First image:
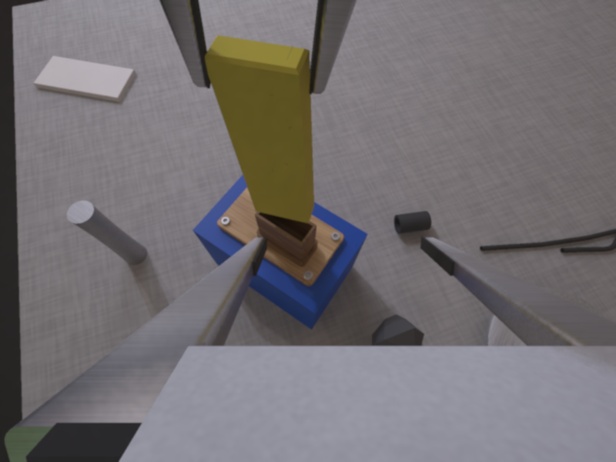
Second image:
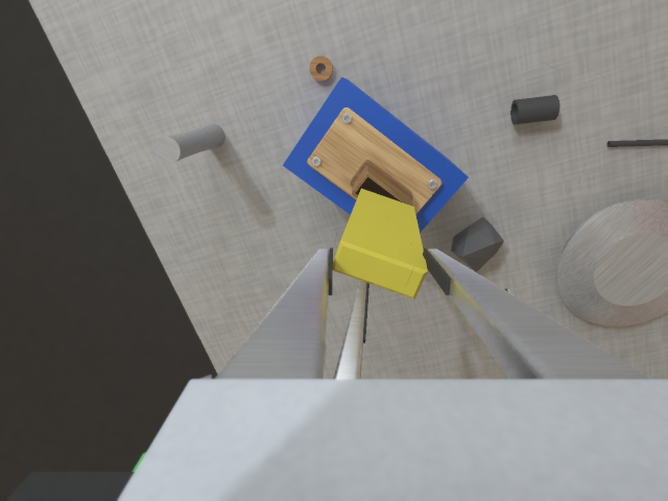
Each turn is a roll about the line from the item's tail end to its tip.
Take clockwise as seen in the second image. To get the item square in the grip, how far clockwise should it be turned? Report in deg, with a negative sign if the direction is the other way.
-18
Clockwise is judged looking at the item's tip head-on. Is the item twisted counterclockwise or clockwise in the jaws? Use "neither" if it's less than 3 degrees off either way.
counterclockwise
